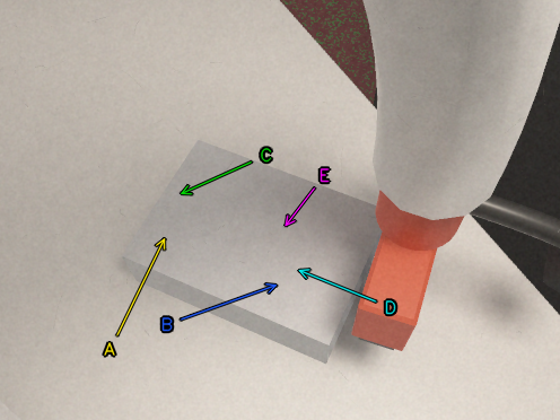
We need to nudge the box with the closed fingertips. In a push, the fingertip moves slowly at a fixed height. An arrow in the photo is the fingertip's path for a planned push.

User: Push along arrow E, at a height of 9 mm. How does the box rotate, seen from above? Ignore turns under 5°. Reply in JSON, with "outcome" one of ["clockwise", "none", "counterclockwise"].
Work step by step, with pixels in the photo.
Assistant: The push goes from (314, 188) to (285, 225).
In the photo, it goes mostly down.
The center of mass is at (259, 246). Projected to the push's height, it's at (260, 254).
The push's line passes through the center of mass.
Pushing down, through the center of mass, slides it with almost no turn.
Answer: {"outcome": "none"}
